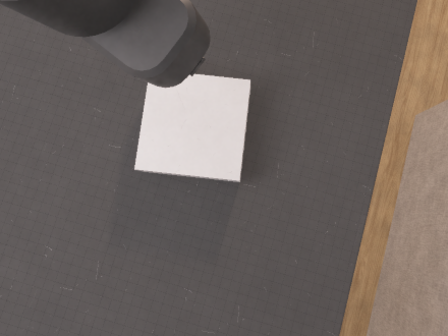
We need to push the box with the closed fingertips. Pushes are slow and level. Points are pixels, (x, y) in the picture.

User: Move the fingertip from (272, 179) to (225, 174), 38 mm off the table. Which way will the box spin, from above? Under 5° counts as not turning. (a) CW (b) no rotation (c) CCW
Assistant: a
